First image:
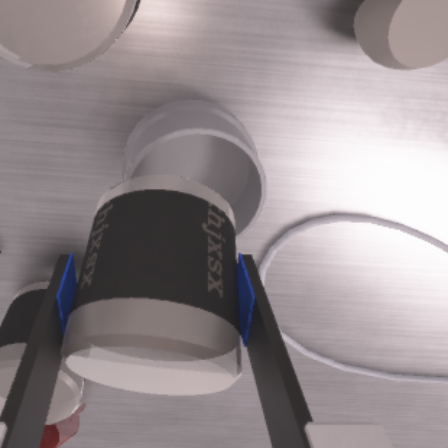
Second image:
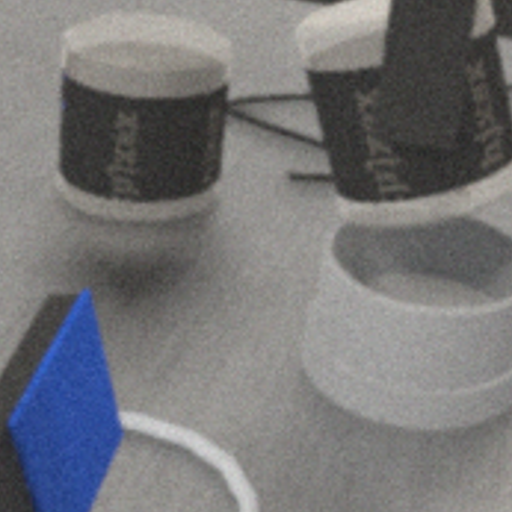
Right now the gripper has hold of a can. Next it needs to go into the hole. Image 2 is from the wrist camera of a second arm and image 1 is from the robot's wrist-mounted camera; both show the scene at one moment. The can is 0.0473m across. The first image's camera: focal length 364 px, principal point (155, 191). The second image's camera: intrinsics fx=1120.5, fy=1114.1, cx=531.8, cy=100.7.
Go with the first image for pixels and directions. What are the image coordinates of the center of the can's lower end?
(165, 217)

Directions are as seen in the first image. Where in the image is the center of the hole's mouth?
(194, 197)

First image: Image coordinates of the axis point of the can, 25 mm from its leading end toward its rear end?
(158, 282)

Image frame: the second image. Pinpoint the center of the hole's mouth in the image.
(433, 254)

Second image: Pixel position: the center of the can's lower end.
(434, 195)

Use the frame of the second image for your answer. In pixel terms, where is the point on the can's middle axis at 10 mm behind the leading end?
(426, 158)

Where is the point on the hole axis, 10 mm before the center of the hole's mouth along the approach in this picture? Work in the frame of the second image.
(439, 218)

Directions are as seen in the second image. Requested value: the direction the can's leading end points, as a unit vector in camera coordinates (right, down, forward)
[0.19, 0.95, 0.25]

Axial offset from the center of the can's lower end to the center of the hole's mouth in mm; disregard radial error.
10.9 mm

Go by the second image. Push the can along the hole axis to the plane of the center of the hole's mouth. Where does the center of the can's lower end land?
(428, 233)

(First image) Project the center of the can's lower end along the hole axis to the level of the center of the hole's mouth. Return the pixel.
(164, 201)

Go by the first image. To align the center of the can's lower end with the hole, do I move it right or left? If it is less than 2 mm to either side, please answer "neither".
Right

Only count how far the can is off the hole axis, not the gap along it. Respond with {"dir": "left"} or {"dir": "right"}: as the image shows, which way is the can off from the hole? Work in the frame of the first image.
{"dir": "left"}

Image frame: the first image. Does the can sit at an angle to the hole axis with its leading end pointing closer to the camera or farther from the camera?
Closer
